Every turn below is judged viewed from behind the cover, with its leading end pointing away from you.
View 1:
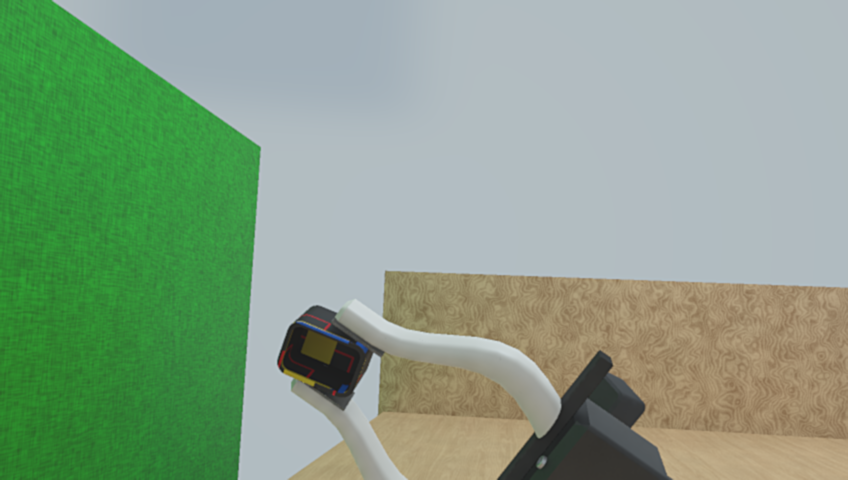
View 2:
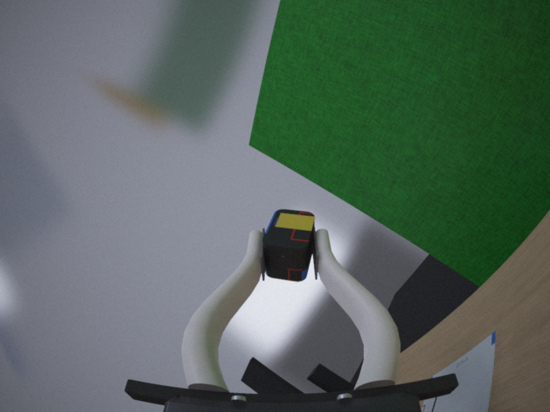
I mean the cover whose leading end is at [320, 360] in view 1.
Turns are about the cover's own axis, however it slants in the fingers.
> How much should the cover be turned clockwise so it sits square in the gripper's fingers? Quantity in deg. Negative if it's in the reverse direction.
-13.2
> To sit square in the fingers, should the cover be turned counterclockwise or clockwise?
counterclockwise
